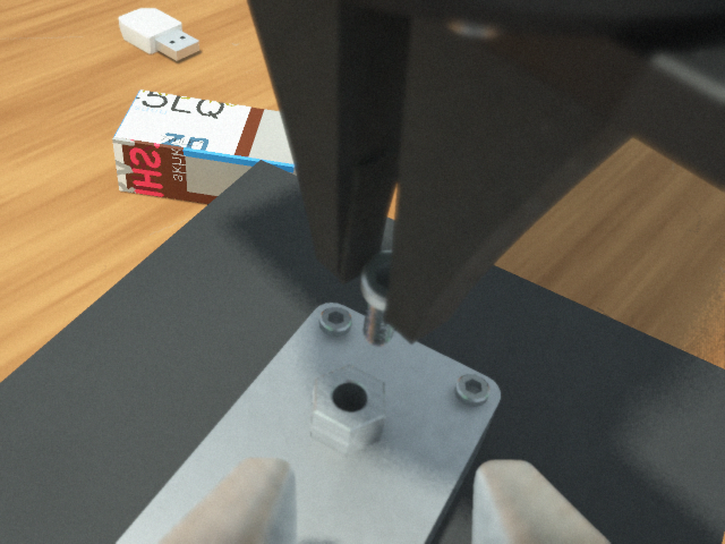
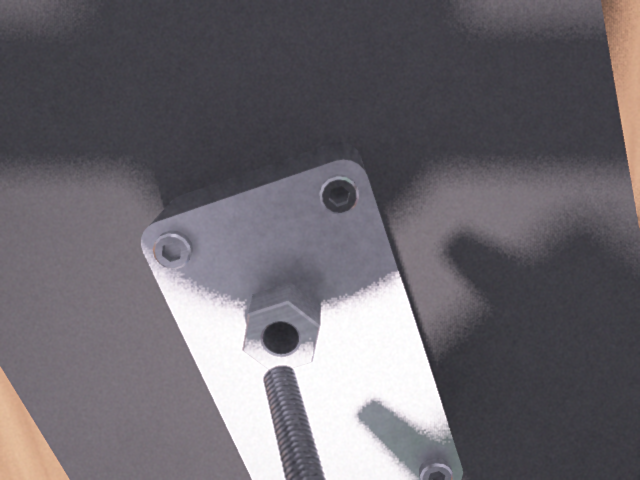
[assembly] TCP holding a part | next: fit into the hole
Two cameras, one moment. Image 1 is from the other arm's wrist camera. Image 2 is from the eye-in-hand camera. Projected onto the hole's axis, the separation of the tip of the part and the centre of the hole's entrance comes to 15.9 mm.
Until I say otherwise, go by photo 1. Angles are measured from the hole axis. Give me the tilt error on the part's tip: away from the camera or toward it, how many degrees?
Away from the camera, 23°
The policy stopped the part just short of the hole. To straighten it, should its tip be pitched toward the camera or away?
Its tip should be pitched toward the camera.
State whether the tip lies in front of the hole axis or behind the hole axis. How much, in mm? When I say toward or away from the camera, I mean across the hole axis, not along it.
behind, 1.9 mm
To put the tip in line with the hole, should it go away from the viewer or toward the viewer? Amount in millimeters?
toward, 1.9 mm
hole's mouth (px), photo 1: (350, 395)
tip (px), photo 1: (377, 332)
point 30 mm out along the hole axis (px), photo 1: (371, 277)
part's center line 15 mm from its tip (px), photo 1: (384, 301)
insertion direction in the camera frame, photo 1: [-0.12, 0.70, 0.71]
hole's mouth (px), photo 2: (280, 339)
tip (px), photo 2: (278, 375)
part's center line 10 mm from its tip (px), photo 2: (294, 434)
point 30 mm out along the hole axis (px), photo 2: (264, 461)
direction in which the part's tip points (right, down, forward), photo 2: [-0.25, -0.59, 0.77]
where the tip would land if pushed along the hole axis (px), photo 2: (285, 323)
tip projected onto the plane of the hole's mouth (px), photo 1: (366, 390)
